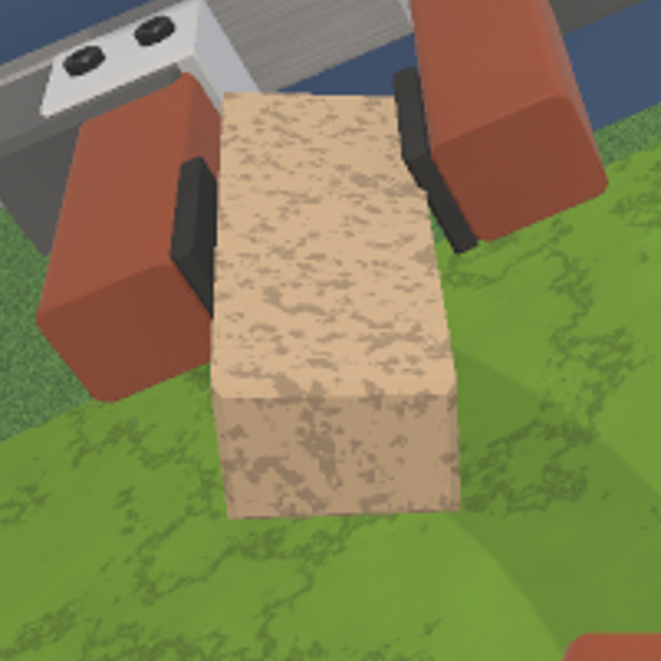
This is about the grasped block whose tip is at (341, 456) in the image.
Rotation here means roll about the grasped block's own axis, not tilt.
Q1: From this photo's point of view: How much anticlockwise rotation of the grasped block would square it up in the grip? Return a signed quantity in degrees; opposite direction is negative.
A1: 26
